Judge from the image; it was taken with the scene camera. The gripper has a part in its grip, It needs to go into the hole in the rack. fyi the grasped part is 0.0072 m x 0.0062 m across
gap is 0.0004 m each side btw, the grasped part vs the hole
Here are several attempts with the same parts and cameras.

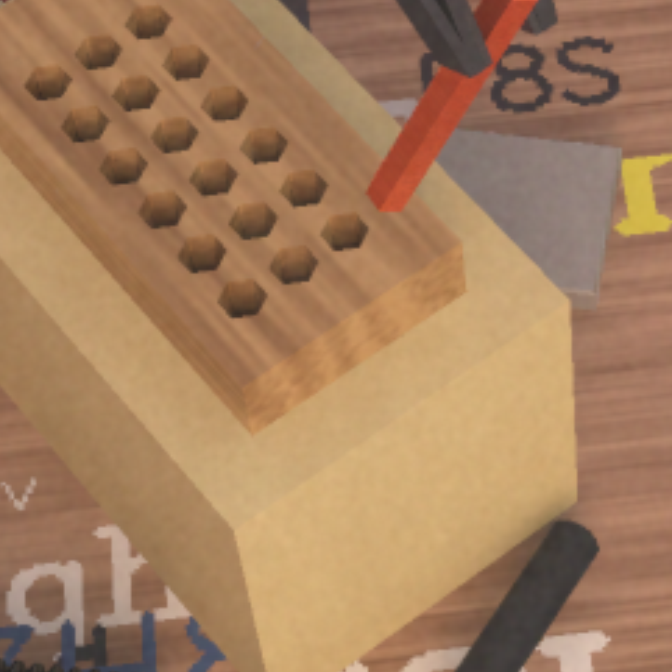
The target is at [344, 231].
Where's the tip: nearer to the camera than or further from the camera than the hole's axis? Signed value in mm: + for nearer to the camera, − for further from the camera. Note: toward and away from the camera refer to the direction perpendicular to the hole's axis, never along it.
7.2
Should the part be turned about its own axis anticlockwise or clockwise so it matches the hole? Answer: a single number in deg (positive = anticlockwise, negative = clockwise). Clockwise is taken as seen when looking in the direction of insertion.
0
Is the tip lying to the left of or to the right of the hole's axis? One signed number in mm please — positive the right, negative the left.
7.4
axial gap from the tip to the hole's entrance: 19.0 mm

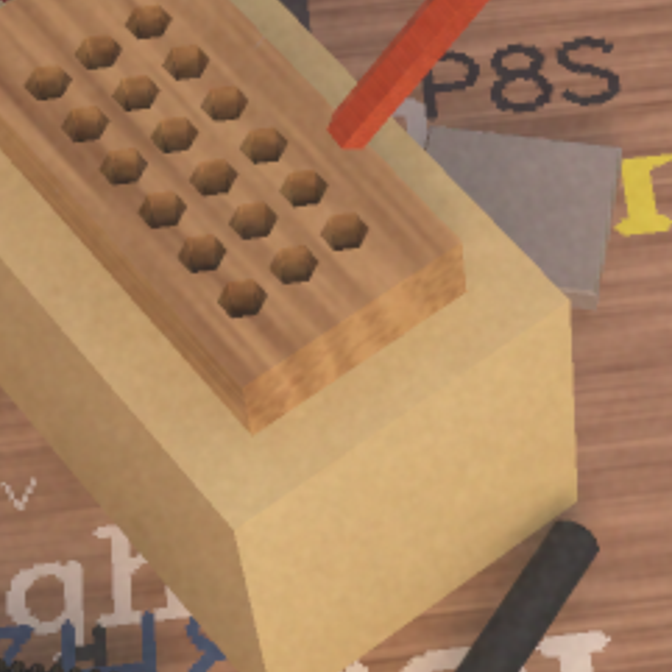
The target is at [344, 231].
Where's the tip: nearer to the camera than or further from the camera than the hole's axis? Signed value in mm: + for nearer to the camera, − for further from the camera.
3.7
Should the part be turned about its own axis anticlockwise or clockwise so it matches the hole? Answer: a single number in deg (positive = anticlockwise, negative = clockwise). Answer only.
-6
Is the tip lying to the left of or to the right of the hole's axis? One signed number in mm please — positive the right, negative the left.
2.5
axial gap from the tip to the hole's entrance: 31.5 mm

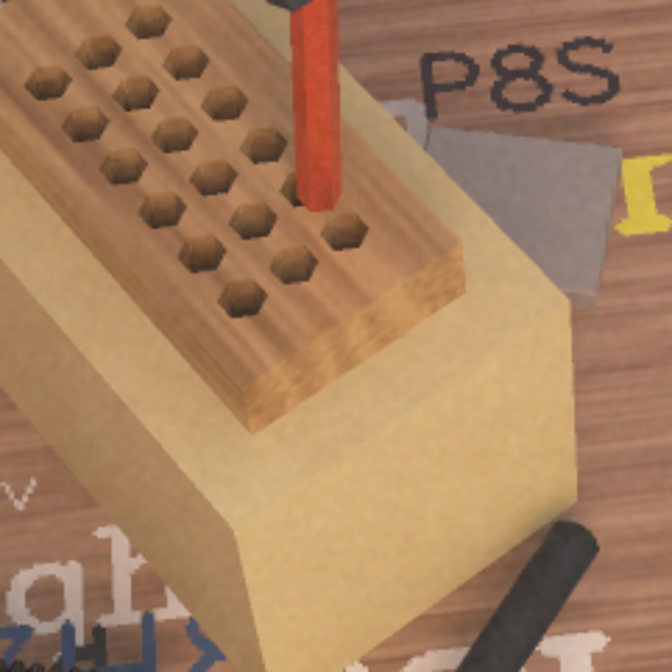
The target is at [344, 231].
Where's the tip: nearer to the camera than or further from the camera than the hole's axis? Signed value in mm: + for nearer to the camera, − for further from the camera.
-6.7
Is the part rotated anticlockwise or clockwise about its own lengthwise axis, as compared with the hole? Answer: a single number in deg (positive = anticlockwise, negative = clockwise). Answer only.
0
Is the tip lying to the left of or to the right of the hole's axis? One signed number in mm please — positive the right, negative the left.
-3.2
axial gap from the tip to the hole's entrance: 1.2 mm

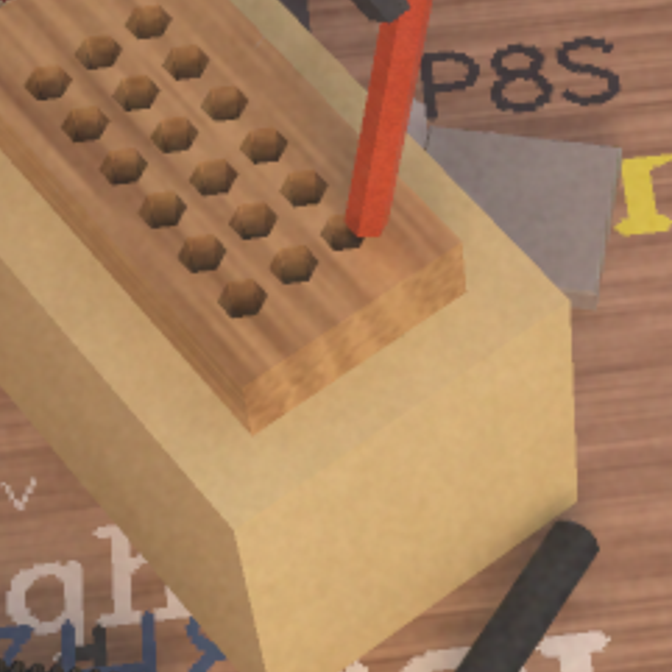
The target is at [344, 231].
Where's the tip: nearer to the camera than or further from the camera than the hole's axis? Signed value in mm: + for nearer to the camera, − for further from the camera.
-0.6
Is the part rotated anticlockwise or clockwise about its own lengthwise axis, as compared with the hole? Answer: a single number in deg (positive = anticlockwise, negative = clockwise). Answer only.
0
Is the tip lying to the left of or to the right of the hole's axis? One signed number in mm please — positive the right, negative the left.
3.5
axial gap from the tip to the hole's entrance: 0.7 mm

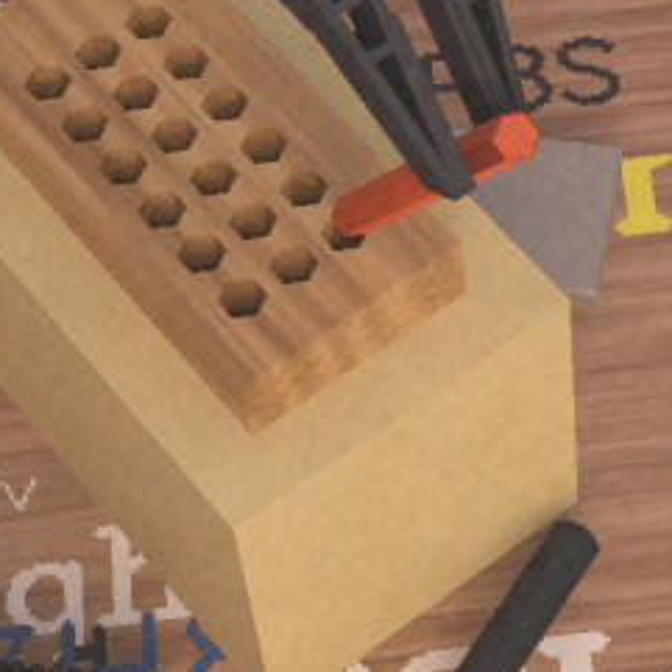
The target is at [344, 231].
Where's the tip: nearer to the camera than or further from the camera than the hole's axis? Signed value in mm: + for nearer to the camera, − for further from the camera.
3.2
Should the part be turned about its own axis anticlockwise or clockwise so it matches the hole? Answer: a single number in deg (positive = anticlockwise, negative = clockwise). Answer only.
-4
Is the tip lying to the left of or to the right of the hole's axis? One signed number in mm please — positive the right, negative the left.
1.3
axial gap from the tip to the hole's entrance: 8.7 mm
